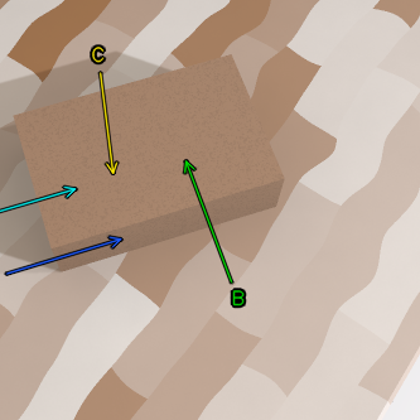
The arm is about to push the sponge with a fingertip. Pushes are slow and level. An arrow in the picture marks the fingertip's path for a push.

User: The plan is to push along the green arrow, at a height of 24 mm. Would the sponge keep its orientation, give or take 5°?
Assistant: No.
